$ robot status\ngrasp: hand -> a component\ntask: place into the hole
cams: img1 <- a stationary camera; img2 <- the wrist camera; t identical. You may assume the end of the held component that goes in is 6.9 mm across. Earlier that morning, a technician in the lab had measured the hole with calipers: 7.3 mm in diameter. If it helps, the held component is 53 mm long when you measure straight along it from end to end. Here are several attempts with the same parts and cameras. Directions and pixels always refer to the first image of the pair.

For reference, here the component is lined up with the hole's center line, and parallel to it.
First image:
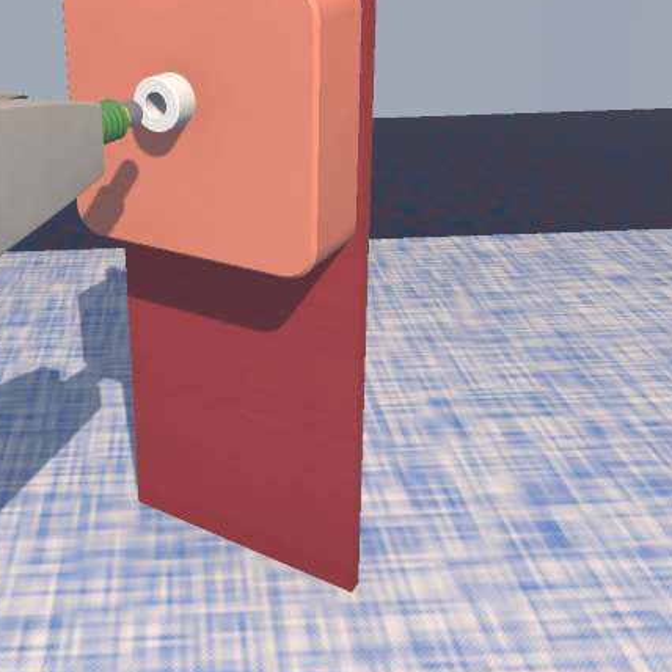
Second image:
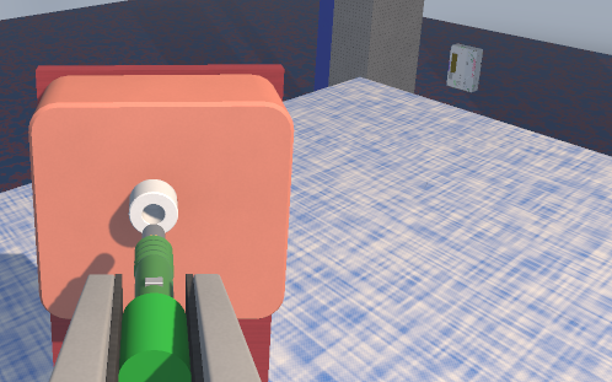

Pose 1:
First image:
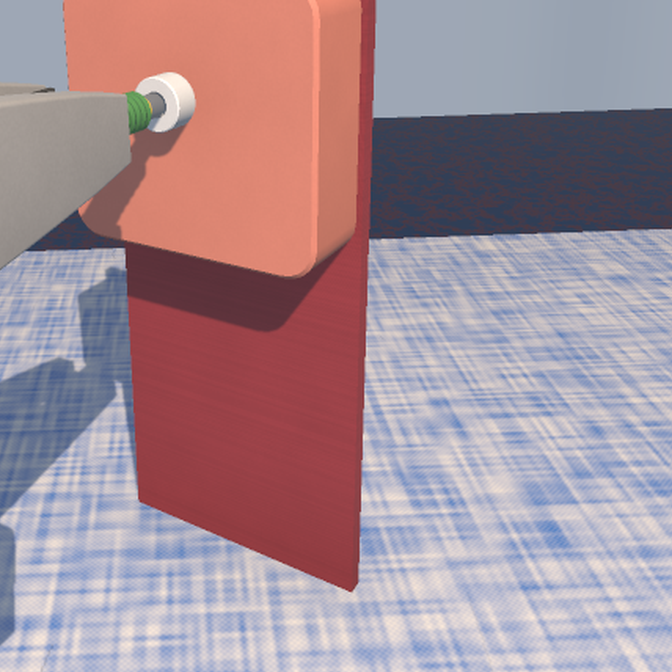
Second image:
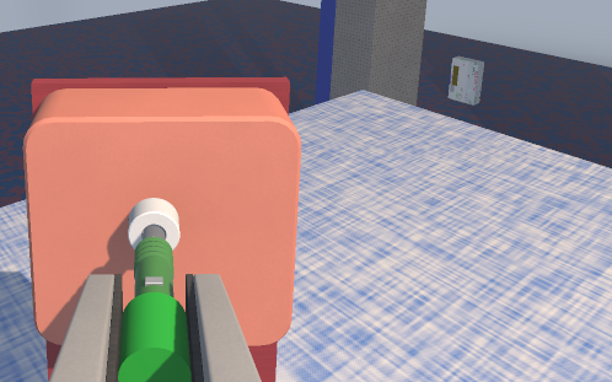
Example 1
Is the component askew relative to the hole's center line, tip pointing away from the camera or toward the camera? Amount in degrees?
0°

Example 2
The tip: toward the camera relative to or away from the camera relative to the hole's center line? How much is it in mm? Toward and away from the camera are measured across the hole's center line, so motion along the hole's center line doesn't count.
0.0 mm

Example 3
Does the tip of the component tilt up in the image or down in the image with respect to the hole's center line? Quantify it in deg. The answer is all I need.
0°
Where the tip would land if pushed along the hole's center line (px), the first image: (154, 104)

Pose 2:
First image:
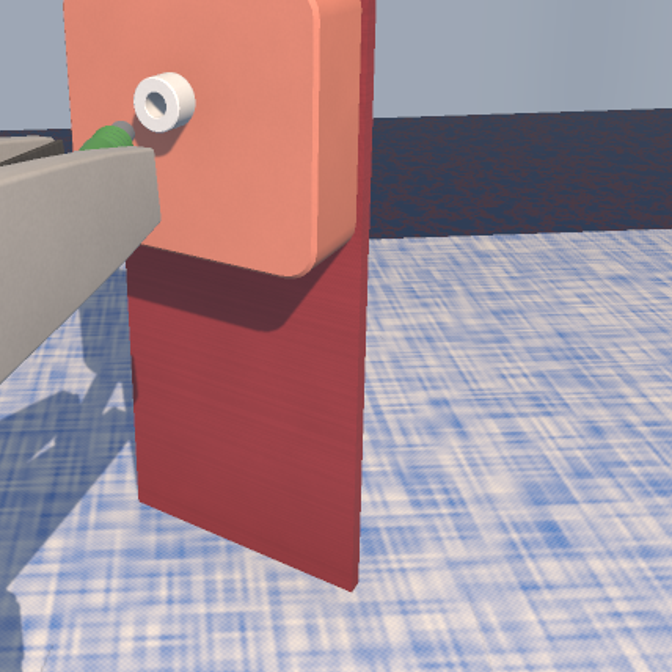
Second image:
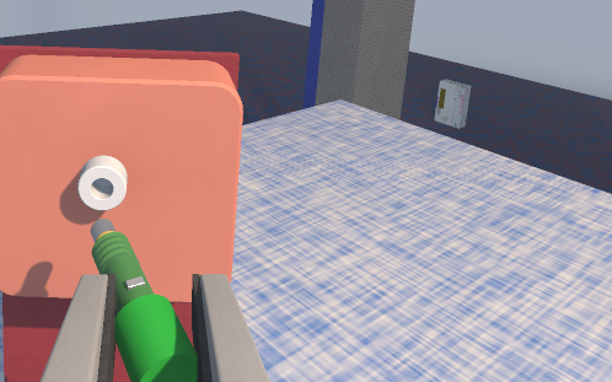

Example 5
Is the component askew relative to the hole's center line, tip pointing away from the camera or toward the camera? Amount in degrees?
Away, 18°

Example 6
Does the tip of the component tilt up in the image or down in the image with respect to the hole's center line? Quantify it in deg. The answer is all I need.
Up, 15°
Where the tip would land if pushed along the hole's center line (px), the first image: (159, 119)

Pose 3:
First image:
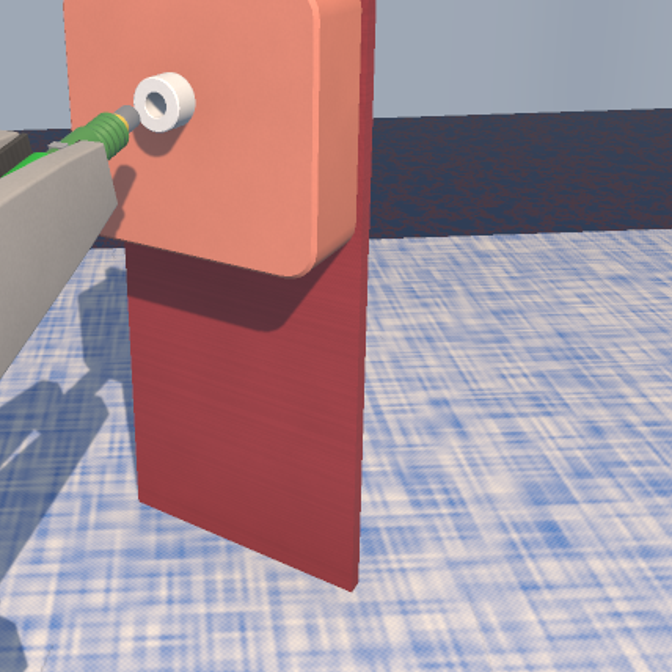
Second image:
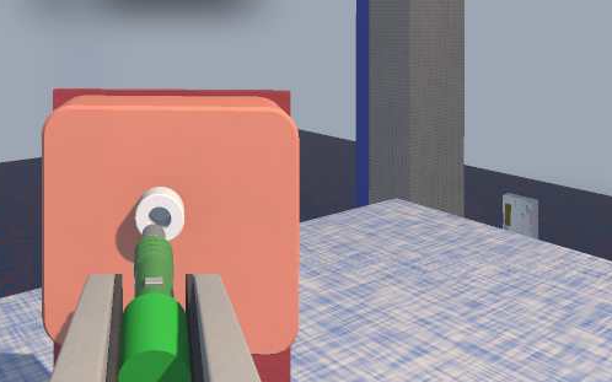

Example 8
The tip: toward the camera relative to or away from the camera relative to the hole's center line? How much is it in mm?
Away, 1.7 mm

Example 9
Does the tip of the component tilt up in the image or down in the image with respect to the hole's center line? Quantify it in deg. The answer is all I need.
Up, 14°
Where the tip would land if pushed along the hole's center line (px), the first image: (151, 108)
